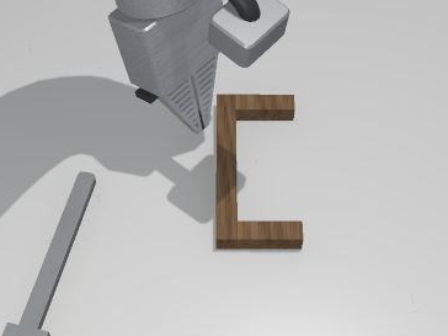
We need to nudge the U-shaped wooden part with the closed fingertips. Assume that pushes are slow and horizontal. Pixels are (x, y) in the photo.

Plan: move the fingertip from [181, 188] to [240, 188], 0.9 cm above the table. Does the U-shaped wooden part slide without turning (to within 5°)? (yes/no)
no
